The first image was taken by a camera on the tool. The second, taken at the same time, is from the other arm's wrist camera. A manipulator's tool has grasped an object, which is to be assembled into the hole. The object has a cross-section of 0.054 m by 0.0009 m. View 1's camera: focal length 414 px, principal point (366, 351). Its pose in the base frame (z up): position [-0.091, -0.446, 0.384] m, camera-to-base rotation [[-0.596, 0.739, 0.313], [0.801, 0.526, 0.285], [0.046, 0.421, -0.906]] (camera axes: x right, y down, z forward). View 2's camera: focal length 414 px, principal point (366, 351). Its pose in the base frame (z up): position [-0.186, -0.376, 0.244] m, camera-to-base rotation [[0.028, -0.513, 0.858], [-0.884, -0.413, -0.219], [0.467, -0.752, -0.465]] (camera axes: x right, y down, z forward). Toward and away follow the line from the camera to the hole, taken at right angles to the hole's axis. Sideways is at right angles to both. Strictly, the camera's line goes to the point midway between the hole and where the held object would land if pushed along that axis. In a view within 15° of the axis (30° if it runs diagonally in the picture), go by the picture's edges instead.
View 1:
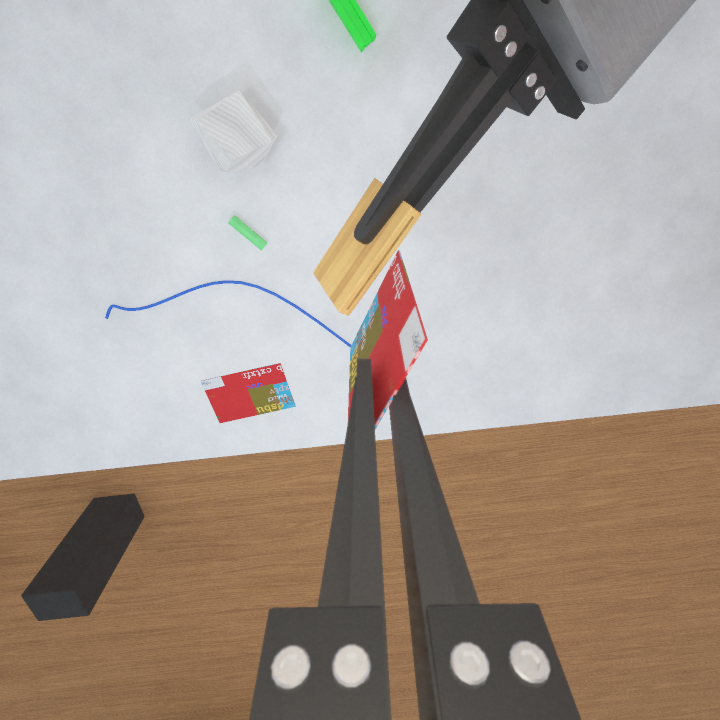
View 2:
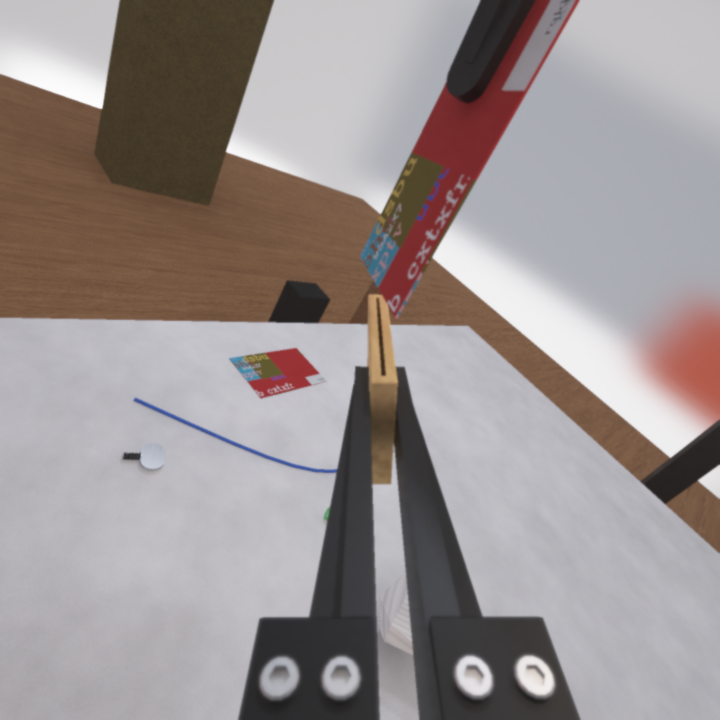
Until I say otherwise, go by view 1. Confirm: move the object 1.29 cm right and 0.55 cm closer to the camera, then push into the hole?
Not yet. Tilt the object's rear end 11° right and 24° farther from the camera, pivoting on its tip. Roll it 12° clockwise, as seen from its rear end. Then make that move, and slide it straight in.

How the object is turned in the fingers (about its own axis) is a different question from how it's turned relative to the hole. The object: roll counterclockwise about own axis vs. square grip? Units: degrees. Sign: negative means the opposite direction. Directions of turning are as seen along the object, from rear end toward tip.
-24

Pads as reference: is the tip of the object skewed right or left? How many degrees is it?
0°
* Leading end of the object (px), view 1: (373, 301)
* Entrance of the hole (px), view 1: (378, 265)
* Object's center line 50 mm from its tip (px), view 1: (377, 353)
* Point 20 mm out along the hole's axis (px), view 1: (397, 286)
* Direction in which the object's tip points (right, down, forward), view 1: [-0.02, -0.49, 0.87]
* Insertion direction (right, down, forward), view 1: [-0.41, -0.61, 0.68]
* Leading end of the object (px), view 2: (375, 283)
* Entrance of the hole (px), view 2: (380, 330)
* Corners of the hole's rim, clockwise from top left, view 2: (375, 298), (379, 298), (385, 374), (381, 374)
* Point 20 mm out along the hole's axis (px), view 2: (381, 272)
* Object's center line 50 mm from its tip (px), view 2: (451, 139)
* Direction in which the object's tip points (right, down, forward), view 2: [-0.45, 0.80, 0.40]
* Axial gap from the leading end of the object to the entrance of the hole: 1.11 cm
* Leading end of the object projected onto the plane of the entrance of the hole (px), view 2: (374, 312)
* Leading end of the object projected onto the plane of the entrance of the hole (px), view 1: (364, 289)

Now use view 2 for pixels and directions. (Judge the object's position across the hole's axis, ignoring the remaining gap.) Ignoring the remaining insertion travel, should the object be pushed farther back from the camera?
No.

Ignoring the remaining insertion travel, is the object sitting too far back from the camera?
Yes.
